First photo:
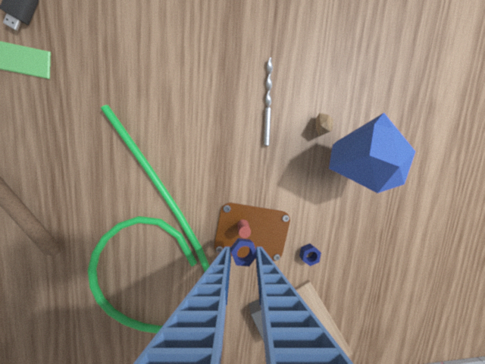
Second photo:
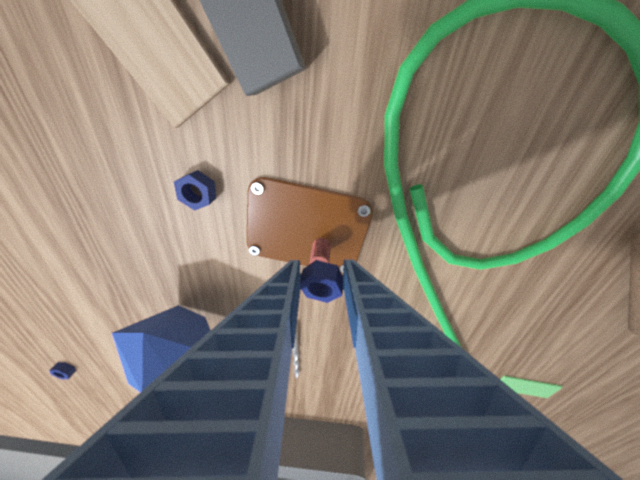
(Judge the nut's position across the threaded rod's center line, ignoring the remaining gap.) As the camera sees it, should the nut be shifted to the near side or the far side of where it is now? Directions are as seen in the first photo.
the near side
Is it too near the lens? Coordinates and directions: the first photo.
No
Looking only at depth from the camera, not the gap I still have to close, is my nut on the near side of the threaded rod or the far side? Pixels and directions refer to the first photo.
It's on the far side.
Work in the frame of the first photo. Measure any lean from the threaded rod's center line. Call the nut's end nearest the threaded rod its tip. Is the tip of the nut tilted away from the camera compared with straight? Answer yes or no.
yes
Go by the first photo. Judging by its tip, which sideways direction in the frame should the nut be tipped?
Right
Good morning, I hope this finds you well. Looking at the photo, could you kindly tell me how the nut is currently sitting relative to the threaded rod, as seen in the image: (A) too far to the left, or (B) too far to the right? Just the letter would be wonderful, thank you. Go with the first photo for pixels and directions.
A
